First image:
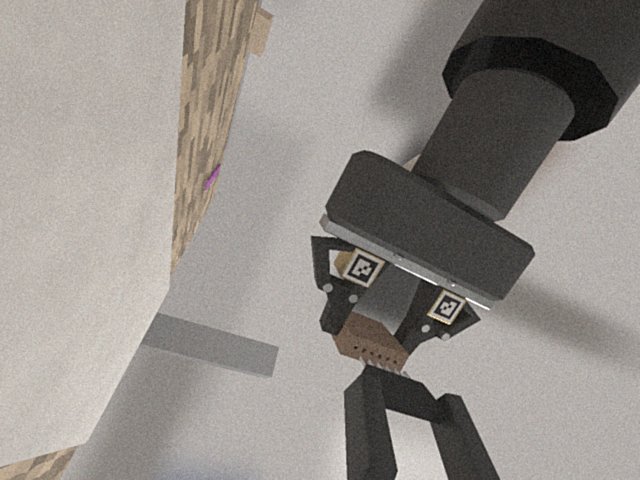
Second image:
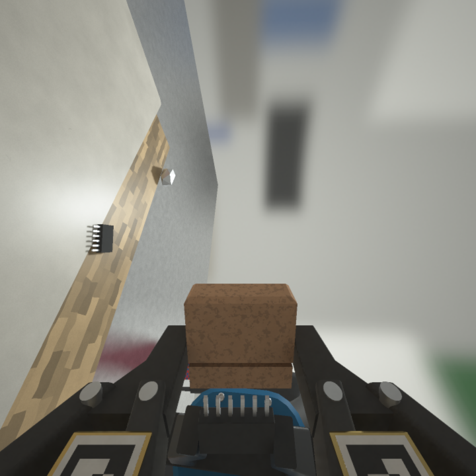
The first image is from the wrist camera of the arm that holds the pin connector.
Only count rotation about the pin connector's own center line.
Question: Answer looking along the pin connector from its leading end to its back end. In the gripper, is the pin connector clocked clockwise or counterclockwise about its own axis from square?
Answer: Counterclockwise
